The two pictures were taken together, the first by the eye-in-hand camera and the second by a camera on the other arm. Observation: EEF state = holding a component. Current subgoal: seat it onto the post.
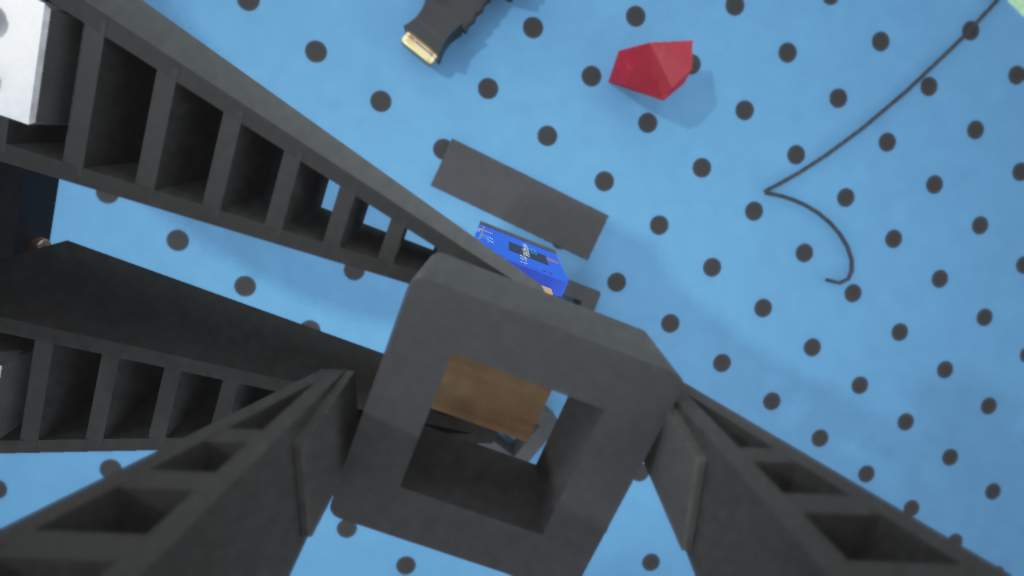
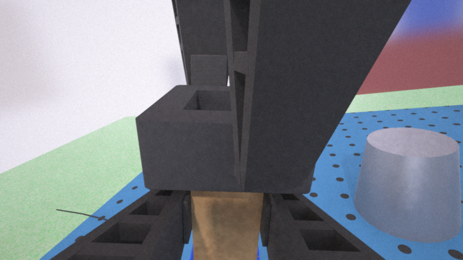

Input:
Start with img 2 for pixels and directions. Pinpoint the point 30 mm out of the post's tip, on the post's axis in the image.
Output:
[230, 80]
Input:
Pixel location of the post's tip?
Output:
[227, 166]
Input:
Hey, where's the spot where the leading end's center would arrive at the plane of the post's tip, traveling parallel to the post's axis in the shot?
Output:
[227, 164]
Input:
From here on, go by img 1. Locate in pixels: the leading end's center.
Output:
[501, 392]
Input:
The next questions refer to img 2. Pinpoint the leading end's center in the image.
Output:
[228, 152]
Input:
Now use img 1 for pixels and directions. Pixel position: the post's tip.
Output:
[497, 379]
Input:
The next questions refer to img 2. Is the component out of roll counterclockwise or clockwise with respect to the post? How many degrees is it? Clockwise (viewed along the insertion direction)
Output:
0.0°
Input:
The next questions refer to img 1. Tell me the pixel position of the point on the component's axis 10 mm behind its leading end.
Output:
[500, 419]
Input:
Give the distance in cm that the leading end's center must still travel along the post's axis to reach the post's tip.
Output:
0.5 cm
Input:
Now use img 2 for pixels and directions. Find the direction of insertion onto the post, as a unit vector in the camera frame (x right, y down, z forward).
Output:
[-0.03, 0.93, 0.37]
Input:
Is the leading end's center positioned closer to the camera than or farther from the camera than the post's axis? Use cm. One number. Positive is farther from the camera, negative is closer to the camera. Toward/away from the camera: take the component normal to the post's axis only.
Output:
0.1
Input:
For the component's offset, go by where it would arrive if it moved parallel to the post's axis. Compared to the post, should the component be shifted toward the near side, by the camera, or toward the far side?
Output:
Toward the near side, 1 mm.
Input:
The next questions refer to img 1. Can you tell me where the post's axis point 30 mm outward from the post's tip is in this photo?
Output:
[492, 472]
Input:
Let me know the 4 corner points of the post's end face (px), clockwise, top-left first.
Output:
[464, 310], [570, 350], [527, 442], [427, 406]
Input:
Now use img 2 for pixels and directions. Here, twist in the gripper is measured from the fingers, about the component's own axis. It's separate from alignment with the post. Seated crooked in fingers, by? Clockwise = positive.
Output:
+19.6°
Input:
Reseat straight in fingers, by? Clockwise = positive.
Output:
-19.6°
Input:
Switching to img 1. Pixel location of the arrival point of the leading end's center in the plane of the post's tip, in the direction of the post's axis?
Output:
[501, 380]
